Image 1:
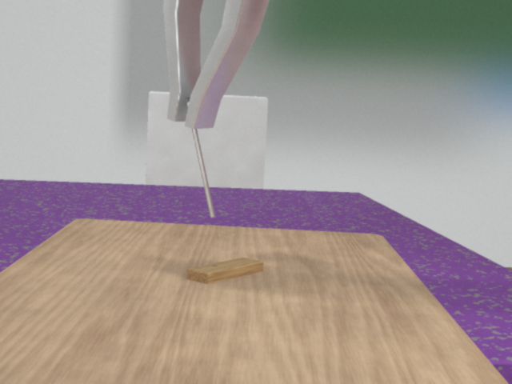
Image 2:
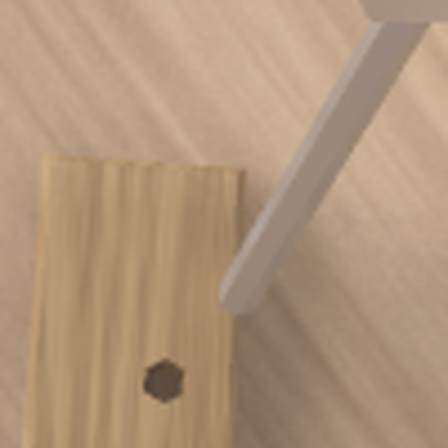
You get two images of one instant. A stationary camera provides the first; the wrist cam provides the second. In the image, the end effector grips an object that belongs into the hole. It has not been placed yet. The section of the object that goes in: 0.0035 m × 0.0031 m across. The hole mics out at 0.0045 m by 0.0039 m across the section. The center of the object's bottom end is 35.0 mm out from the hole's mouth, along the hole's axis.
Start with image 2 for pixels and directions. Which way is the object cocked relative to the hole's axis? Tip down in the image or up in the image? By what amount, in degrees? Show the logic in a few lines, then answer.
Tip at (236, 299)
30 mm back along its center line: (338, 127)
If it were straight, that would be at (275, 202)
The difference has a component of 83.5 px up in the image
At about 13.4 px/mm, that's 83.5 / 13.4 = 6.2 mm
Its top leans asin(6.2 / 30) = 12° that way, so its tip points down in the image
Answer: down, 12 degrees
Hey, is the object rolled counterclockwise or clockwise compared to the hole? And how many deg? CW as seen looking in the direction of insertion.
Unclear from this view: probably between 9 degrees clockwise and 20 degrees counterclockwise. I'd look again from closer, or from another side.
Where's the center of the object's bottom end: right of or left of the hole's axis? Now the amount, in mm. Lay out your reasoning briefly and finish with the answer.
Tip at (236, 299), hole at (164, 381)
Gap along the axis ≈ 35.0 mm
Pushed straight in, it lands at (203, 381)
Its miss has a component of 38.7 px right
Scale that way ≈ 10.54 px/mm
Offset = 38.7 / 10.54 = 3.7 mm
Answer: right, 3.7 mm
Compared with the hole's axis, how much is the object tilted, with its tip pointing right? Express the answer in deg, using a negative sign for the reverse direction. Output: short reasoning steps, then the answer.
Tip at (236, 299)
30 mm back along its center line: (338, 127)
If it were straight, that would be at (275, 202)
The difference has a component of 62.3 px right
At about 13.99 px/mm, that's 62.3 / 13.99 = 4.5 mm
Its top leans asin(4.5 / 30) = 9° that way, so its tip points left
Answer: -9
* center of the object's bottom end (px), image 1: (212, 217)
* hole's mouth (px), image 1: (214, 265)
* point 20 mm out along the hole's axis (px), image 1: (216, 238)
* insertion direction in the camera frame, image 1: [-0.05, 0.99, 0.12]
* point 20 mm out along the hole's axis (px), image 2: (179, 336)
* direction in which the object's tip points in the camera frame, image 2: [-0.36, 0.44, 0.82]
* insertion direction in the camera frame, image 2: [-0.23, 0.26, 0.94]
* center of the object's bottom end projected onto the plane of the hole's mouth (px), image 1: (210, 265)
